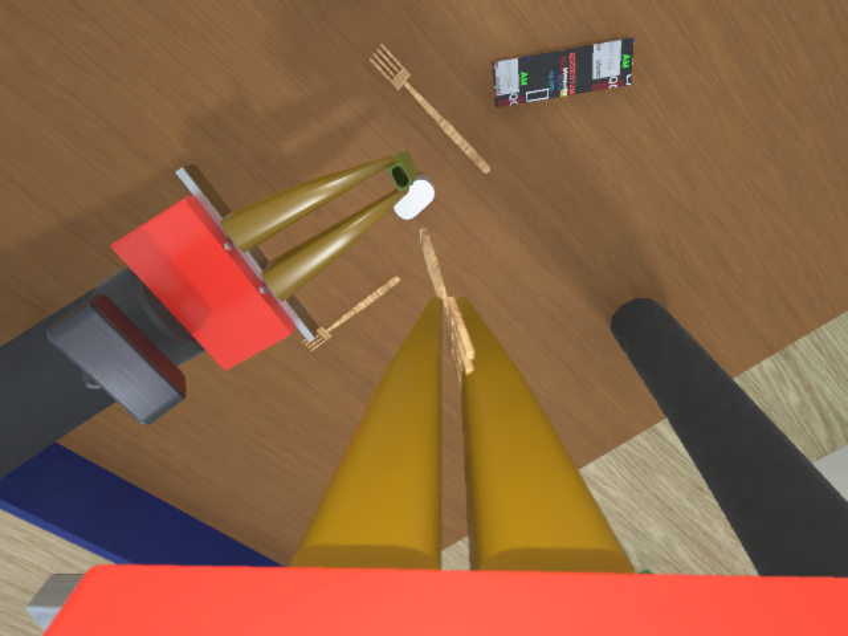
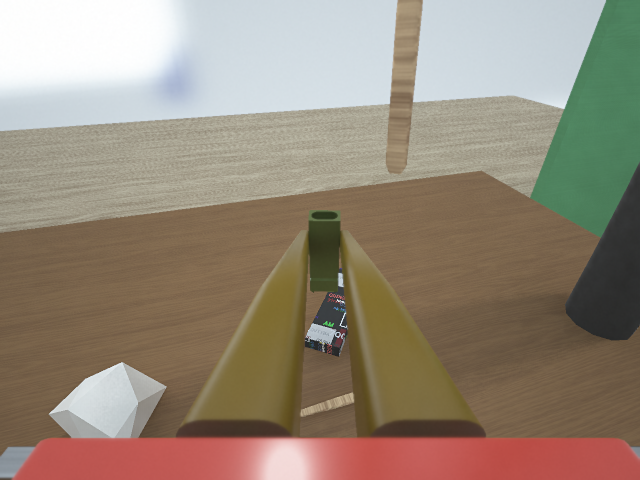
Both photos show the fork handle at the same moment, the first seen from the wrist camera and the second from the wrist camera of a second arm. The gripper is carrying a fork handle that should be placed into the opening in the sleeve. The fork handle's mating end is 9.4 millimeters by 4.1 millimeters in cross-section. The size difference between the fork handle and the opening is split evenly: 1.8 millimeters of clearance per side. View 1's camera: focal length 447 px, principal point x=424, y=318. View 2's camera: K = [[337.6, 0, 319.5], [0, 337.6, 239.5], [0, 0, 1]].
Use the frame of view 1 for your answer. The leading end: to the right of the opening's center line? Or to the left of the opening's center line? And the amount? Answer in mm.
14.4 mm right

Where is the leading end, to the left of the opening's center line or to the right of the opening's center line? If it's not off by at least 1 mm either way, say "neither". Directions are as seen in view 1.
right

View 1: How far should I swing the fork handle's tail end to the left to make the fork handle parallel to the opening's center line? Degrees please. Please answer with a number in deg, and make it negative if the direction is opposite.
7

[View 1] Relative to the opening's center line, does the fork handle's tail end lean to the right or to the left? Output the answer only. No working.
right

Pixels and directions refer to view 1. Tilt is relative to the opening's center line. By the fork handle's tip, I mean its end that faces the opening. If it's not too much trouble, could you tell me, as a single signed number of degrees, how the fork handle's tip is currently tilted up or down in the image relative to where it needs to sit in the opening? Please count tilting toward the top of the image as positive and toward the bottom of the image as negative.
-4°

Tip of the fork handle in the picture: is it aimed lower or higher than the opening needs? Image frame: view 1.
lower

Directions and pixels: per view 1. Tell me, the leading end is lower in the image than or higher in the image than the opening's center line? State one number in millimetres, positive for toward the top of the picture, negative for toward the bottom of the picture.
-27.9

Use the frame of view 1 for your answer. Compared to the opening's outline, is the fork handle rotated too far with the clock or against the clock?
with

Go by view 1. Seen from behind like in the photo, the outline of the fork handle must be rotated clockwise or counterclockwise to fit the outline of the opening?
counterclockwise
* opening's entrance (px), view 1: x=400, y=176
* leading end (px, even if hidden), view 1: x=422, y=233
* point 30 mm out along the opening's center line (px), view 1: x=395, y=188
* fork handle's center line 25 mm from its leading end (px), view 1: x=426, y=245
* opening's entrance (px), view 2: x=324, y=215
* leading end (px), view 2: x=395, y=173
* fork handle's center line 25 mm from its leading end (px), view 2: x=400, y=113
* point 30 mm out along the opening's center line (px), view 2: x=324, y=156
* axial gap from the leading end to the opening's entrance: 22.3 mm
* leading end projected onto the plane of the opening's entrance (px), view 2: x=389, y=216
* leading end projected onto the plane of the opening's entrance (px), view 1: x=424, y=222

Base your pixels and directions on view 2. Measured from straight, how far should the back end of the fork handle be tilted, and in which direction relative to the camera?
8°, toward the camera

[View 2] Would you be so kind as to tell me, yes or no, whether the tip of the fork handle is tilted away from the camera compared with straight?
No
